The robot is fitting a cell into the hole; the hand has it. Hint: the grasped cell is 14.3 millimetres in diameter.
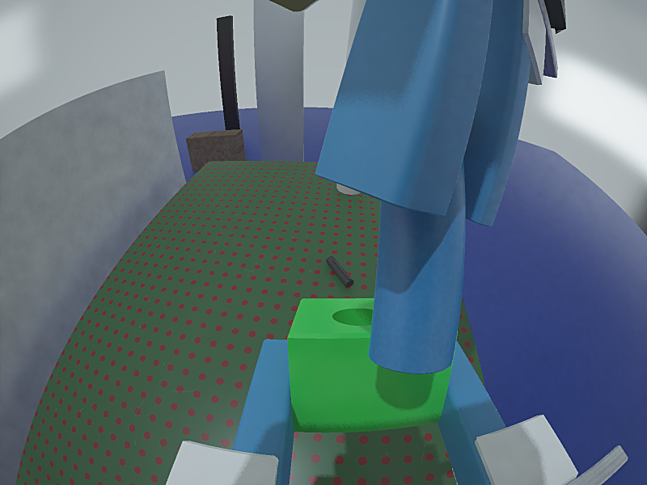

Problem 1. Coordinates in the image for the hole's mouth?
[359, 316]
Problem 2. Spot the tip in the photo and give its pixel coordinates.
[410, 359]
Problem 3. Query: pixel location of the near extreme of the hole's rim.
[356, 325]
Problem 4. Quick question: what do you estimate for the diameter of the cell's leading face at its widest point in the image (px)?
84
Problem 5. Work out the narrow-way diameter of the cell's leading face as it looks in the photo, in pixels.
28
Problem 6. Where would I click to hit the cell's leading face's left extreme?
[368, 355]
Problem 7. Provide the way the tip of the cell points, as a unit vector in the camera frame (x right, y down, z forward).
[-0.08, 0.99, -0.07]
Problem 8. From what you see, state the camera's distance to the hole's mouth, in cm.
7.3 cm
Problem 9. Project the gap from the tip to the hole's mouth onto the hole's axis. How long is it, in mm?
2 mm
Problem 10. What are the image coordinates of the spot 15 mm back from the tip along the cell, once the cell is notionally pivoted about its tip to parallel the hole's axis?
[417, 271]
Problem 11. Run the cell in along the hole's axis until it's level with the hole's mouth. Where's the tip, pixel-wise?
[408, 371]
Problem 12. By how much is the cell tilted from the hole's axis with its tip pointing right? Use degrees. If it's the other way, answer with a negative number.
-3.0
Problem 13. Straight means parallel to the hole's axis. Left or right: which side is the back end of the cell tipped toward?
Right
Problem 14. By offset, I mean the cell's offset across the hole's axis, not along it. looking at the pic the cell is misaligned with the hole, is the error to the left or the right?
to the right
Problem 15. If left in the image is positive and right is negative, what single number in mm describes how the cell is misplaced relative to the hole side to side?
-11 mm
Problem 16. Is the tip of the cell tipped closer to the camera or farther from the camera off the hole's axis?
closer
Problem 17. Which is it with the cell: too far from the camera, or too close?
Too close to the camera, 29 mm.
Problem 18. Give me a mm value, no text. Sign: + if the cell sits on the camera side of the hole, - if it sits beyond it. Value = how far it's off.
29
